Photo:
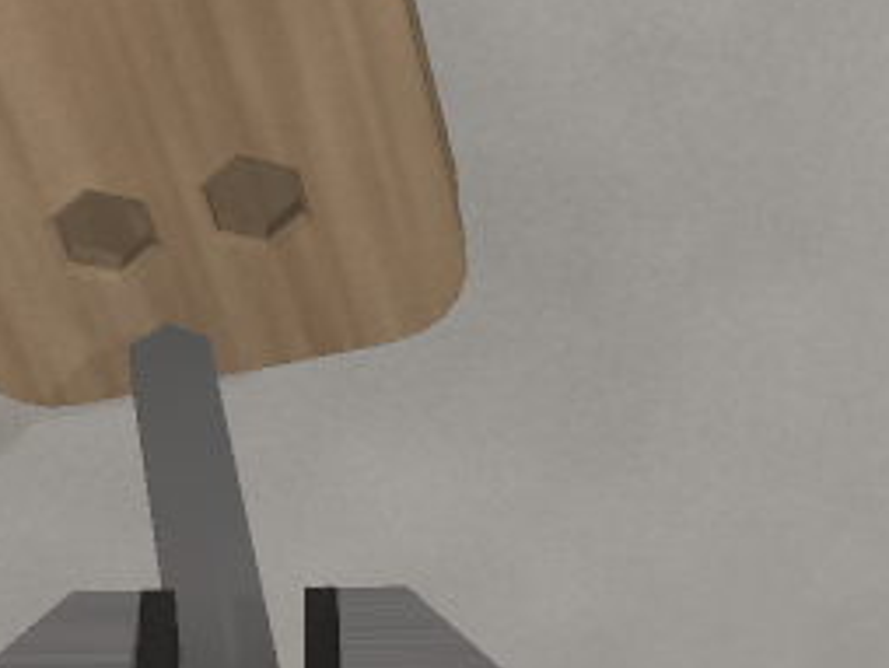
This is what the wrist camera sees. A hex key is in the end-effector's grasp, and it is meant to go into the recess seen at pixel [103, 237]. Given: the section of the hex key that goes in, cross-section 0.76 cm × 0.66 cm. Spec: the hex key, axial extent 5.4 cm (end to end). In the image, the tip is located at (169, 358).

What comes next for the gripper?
Swing the hex key's tail end 7.5° left and 7.0° to the far side, pivoting on its tip. Roll it 13.2° counterclockwise, as seen from its tail end. Move the hex key 6 mm left and 10 mm to the near side. Then push it straight in.
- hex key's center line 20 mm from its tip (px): (195, 506)
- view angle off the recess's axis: 35.9°
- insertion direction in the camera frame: [-0.01, -0.68, 0.73]
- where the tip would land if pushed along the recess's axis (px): (171, 338)
